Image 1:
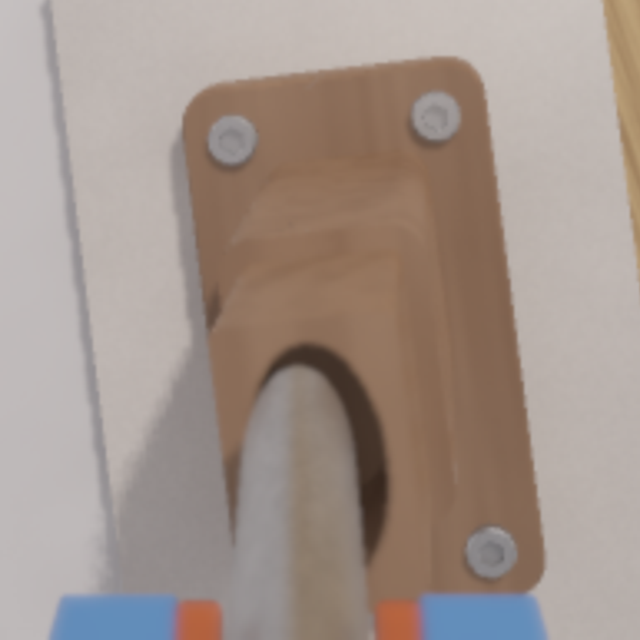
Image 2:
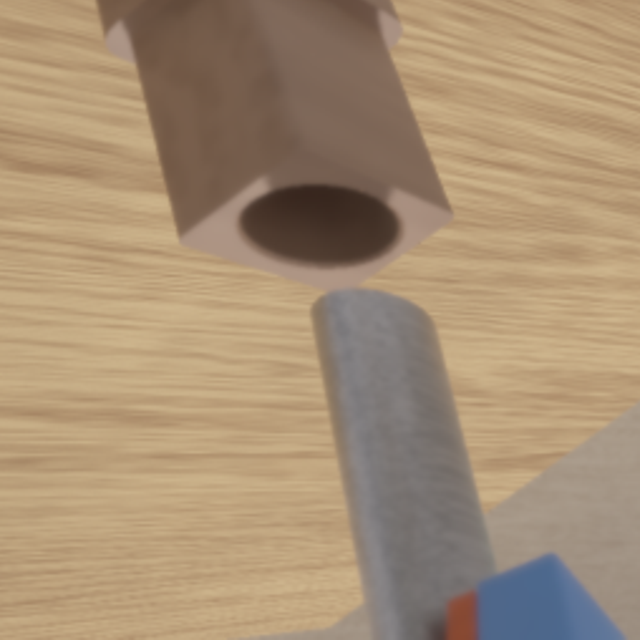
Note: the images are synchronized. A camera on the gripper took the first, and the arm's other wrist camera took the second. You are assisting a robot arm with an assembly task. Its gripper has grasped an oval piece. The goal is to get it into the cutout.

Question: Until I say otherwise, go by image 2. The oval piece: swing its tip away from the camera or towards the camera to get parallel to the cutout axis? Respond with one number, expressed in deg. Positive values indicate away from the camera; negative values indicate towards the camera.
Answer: -1
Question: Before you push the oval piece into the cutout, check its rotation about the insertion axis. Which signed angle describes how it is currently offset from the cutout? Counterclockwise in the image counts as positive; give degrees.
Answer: -7°
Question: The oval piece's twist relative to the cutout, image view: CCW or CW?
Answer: CW
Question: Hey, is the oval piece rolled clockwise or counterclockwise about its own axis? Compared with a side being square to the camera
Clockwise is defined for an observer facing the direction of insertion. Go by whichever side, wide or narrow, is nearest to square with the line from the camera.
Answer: counterclockwise
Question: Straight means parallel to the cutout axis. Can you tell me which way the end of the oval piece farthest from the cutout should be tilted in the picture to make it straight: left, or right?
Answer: Right
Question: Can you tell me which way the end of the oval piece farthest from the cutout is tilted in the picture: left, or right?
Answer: Left
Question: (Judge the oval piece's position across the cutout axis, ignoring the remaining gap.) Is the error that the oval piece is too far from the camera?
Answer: Yes
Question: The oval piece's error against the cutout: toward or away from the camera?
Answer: Away
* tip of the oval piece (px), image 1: [298, 479]
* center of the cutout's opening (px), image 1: [318, 468]
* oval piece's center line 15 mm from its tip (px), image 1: [298, 584]
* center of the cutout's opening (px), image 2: [324, 228]
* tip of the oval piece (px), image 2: [375, 323]
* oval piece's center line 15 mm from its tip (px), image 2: [416, 510]
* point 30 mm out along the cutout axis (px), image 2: [442, 594]
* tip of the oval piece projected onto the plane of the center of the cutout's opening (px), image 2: [345, 232]
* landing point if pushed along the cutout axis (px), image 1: [308, 436]
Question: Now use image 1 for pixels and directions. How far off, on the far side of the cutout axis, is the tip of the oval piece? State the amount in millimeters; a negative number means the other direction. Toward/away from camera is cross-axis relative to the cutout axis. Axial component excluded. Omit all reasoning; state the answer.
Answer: -2
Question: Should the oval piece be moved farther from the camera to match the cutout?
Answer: Yes
